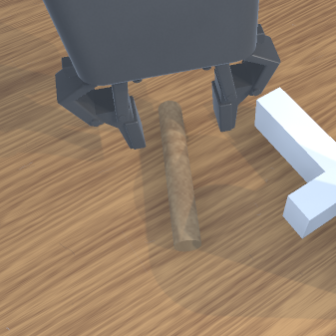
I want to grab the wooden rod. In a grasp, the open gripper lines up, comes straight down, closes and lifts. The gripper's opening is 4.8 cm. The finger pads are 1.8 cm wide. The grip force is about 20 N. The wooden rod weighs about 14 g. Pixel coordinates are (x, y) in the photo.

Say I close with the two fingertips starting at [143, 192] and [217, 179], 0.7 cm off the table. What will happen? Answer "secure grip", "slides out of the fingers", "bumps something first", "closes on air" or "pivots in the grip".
secure grip
